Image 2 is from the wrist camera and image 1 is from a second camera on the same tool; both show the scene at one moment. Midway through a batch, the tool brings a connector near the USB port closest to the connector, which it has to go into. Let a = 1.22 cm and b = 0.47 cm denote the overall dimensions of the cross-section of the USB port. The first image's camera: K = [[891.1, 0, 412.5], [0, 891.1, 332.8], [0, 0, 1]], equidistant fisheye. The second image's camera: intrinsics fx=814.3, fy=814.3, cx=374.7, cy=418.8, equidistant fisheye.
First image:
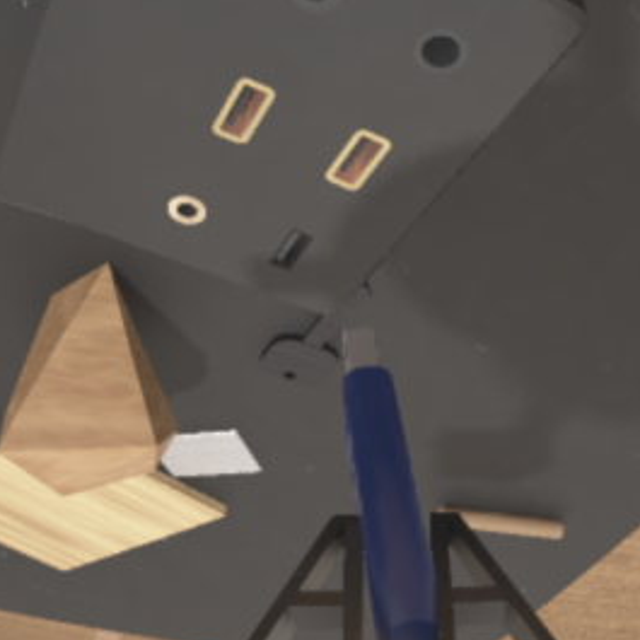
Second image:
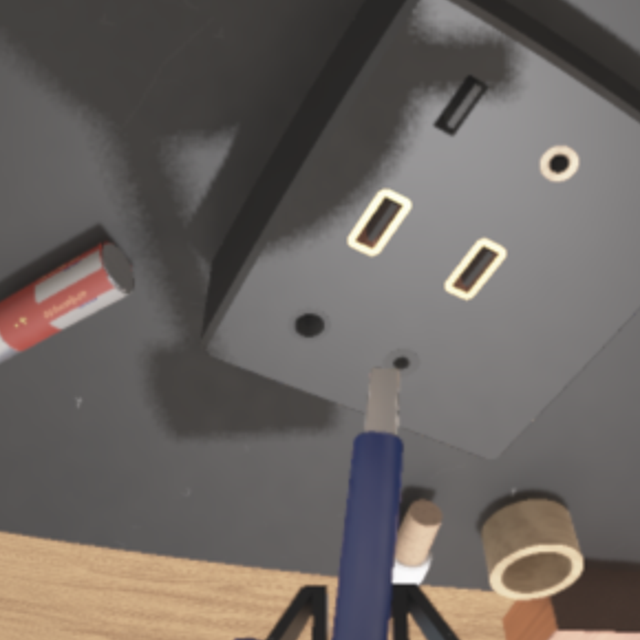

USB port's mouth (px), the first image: (357,160)
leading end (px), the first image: (359,359)
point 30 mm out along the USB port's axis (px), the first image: (348,281)
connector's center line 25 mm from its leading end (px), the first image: (380,476)
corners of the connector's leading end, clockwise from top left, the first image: (342,329), (372,326), (376,387), (347,390)
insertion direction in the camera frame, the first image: [0.01, -0.80, 0.61]
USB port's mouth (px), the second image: (378,223)
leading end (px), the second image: (385,388)
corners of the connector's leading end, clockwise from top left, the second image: (370,366), (400,368), (399,408), (371,406)
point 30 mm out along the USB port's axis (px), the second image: (392,314)
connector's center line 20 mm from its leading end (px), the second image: (374,507)
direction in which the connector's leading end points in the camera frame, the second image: [0.09, -0.87, 0.49]
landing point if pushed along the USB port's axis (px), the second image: (365,229)
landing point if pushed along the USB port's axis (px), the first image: (371,154)

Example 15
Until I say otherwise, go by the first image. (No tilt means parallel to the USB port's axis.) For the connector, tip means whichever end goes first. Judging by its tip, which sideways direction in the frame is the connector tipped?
Left

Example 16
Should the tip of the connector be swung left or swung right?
It should be swung right.

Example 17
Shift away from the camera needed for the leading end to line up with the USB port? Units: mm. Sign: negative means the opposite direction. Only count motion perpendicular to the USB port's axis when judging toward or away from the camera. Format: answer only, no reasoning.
1.7

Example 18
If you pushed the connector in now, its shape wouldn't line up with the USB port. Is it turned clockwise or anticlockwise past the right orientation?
It's turned anticlockwise past it.

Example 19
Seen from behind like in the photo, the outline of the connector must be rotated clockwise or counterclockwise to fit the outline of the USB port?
clockwise

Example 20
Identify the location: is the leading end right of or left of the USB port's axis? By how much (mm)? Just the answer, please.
2.5 mm right

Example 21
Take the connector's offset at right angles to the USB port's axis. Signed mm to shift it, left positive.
2.5 mm

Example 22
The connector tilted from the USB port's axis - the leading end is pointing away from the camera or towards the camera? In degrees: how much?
17° away

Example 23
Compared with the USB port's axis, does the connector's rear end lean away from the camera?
no

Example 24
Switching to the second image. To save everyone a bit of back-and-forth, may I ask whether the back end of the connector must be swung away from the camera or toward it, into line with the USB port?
Toward

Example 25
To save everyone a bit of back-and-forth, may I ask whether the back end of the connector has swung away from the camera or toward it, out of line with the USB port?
Away
